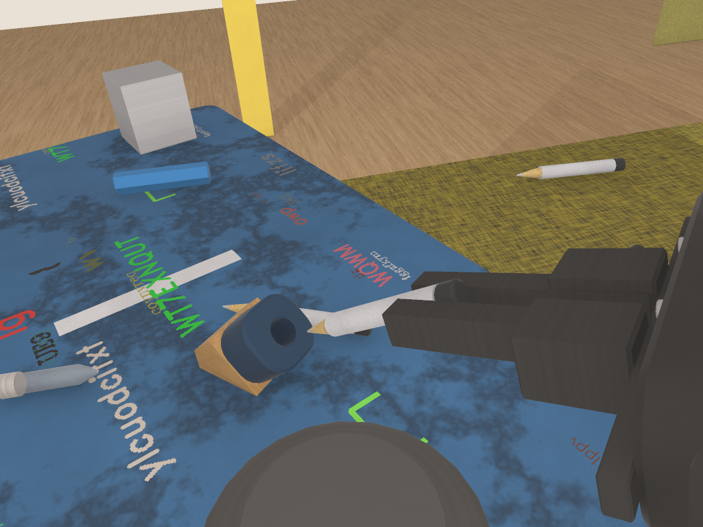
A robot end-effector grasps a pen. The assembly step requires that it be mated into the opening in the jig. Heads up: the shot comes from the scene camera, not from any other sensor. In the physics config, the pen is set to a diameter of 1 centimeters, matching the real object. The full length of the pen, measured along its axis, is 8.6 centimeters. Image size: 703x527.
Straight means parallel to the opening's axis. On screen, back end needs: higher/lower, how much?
Higher, 8°

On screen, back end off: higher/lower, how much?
Lower, 8°

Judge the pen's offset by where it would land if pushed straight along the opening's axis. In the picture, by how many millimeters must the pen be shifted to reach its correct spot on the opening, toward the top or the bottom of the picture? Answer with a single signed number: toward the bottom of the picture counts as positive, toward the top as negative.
-5.3 mm

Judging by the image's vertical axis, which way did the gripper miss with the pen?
Down

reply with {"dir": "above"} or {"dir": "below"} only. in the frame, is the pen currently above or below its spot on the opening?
{"dir": "below"}
